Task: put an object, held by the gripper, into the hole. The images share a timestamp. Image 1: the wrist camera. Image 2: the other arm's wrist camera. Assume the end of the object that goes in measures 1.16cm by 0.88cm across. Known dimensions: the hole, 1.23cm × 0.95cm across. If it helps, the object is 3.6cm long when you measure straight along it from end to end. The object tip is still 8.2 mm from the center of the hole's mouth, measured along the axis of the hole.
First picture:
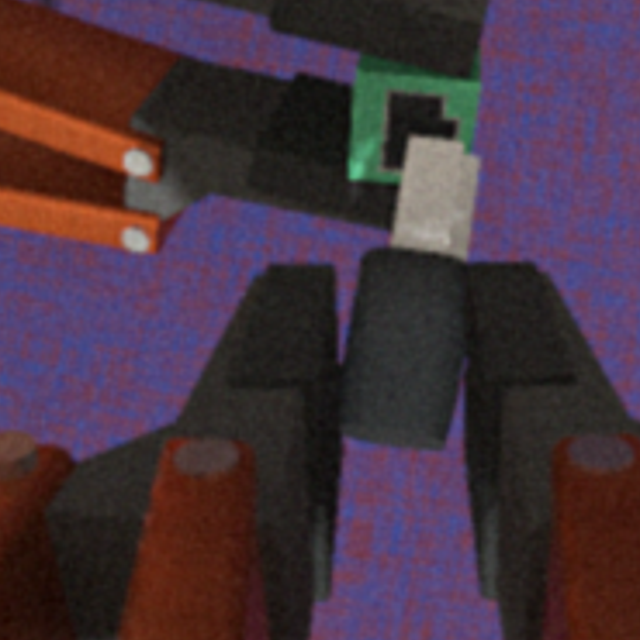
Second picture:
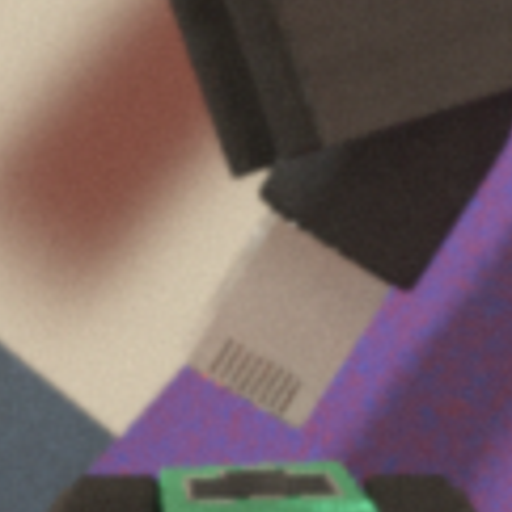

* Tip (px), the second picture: [237, 388]
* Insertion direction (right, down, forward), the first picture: [0.03, -0.56, 0.83]
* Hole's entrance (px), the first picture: [412, 133]
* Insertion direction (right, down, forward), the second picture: [0.01, 0.99, 0.17]
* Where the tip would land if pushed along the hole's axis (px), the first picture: [438, 126]
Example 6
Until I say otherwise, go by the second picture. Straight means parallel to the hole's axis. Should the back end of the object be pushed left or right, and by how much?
Left, 33.1°
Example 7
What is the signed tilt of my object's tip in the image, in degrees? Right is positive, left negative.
-33.1°
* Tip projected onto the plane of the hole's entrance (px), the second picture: [239, 477]
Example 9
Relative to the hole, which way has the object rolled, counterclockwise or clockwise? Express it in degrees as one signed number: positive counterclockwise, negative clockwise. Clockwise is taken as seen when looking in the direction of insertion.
2.3
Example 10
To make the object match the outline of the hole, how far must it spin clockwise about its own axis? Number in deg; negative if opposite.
2.3
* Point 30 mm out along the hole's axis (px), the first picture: [398, 273]
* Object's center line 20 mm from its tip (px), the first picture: [412, 307]
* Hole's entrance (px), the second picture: [261, 486]
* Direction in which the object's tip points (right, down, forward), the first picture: [0.14, -0.91, 0.39]
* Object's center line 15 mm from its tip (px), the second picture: [330, 245]
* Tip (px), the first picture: [436, 158]
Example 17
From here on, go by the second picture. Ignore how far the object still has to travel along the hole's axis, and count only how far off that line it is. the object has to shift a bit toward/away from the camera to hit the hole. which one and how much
toward, 3.1 mm
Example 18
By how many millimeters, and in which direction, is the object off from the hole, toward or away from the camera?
3.1 mm away from the camera
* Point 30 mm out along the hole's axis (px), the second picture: [257, 138]
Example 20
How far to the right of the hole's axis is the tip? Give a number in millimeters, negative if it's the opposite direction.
-1.9
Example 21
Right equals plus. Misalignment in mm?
-1.9 mm
